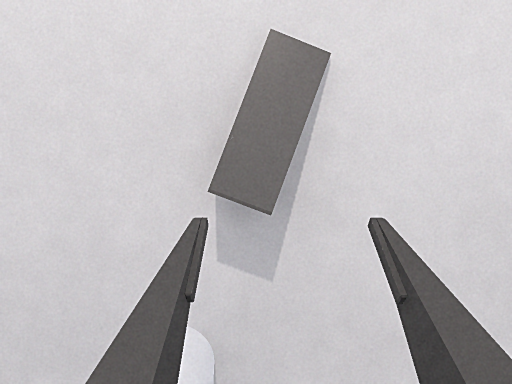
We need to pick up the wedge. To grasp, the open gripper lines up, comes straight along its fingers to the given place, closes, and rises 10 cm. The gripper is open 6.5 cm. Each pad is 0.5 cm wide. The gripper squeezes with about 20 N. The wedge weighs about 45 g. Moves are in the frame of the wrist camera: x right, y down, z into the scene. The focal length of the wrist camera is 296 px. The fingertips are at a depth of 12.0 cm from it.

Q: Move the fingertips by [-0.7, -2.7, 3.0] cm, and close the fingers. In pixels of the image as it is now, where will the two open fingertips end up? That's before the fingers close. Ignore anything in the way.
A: [203, 161] and [331, 161]

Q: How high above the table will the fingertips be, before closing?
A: 3.0 cm

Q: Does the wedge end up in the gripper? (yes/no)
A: no
